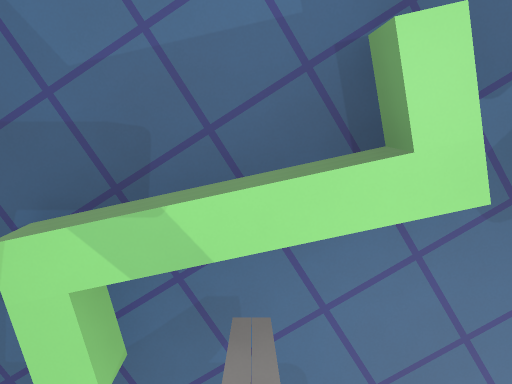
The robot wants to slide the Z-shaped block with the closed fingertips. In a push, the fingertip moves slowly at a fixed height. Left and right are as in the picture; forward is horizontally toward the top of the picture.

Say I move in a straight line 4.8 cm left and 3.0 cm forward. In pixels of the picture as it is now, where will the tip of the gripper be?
(83, 233)

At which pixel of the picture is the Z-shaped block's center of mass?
(237, 214)

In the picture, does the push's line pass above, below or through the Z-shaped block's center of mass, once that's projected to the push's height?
Below it

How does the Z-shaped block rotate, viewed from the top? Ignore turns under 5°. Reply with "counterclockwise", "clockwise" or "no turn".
clockwise

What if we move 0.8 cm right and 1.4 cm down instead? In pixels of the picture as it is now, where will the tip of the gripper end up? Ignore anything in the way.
(275, 307)

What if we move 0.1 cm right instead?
(253, 328)
